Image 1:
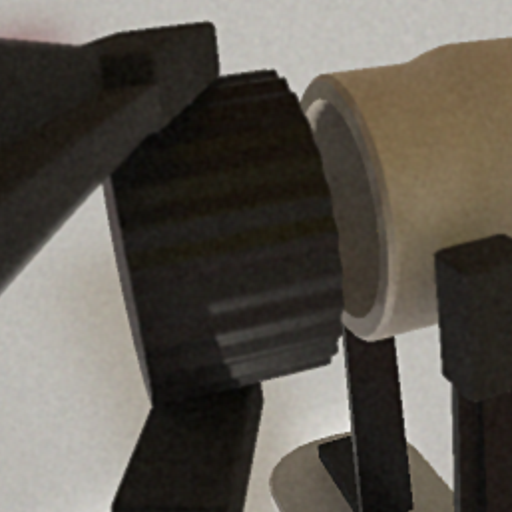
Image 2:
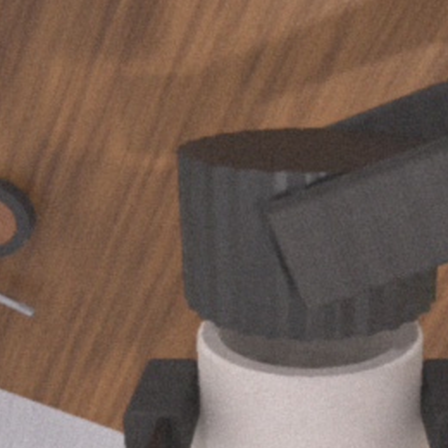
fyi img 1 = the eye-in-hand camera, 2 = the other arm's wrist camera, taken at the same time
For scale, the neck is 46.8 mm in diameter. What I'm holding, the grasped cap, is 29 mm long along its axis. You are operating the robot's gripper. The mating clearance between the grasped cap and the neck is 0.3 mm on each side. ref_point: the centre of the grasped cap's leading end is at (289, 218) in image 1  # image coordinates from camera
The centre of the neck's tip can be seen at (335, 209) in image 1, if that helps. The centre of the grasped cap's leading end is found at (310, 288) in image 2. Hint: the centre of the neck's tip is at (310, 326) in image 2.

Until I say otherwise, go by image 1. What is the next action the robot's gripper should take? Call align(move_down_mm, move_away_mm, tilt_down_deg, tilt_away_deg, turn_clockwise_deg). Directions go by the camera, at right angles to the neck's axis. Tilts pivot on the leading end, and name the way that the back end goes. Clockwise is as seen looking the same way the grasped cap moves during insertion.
align(0.0, 0.0, 0, 0, 0)
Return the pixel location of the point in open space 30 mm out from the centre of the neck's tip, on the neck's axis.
(164, 243)
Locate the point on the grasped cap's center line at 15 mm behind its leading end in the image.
(203, 235)
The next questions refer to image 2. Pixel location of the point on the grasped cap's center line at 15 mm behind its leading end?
(310, 218)
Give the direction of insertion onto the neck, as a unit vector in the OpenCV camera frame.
[0.00, 0.96, 0.29]
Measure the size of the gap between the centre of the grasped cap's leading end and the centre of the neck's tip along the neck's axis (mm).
8
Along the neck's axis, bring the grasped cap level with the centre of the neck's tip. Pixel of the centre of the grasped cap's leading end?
(310, 326)
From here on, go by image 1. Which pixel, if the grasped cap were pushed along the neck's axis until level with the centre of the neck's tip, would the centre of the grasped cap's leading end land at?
(335, 209)
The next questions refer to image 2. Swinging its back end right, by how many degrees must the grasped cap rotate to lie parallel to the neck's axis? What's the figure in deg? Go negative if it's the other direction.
0.0
